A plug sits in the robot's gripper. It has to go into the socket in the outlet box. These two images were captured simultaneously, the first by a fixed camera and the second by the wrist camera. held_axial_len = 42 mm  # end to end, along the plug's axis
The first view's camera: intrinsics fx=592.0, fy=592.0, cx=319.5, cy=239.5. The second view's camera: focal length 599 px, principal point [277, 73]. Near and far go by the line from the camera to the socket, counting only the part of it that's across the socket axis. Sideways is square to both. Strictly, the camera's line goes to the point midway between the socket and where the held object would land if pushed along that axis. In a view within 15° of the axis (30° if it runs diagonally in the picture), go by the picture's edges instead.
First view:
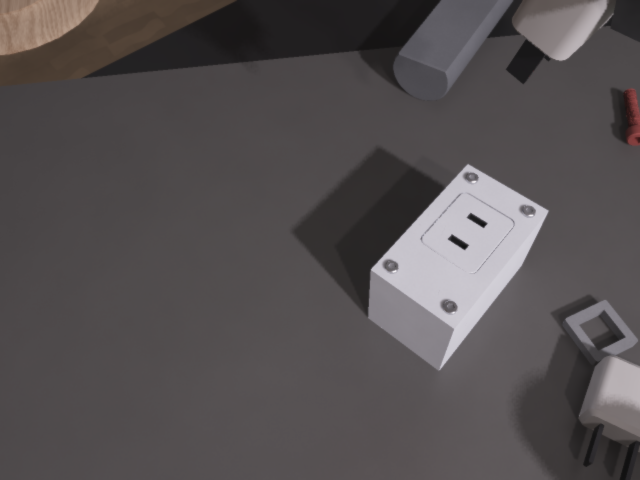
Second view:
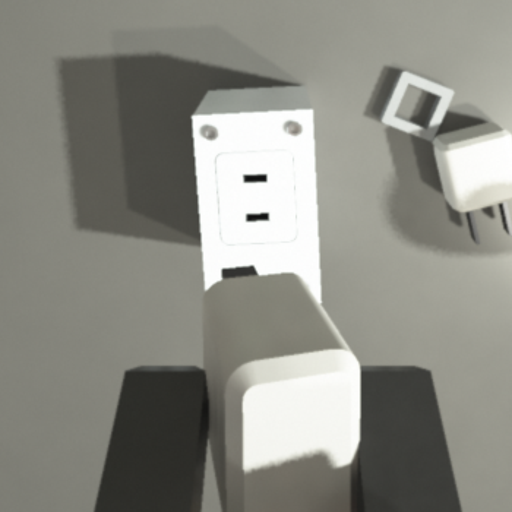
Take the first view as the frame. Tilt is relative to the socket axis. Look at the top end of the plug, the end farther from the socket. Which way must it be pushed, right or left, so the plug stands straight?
Left
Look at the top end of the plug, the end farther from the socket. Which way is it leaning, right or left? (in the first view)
Right
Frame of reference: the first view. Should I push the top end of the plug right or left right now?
Left
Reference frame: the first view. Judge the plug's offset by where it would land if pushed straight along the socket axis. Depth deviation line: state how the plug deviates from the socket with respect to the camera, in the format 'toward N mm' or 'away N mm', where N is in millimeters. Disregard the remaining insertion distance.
away 7.7 mm
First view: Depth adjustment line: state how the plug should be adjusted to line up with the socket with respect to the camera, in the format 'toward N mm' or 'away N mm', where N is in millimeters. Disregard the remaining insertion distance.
toward 7.7 mm
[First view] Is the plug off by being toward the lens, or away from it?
Away from the lens, 7.7 mm.
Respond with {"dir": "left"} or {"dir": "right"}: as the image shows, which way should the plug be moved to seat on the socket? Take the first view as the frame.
{"dir": "left"}
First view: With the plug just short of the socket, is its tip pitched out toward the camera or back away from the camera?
Back away from the camera
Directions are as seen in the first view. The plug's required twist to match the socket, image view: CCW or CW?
CCW
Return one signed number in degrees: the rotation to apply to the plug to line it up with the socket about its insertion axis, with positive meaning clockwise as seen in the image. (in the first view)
-3
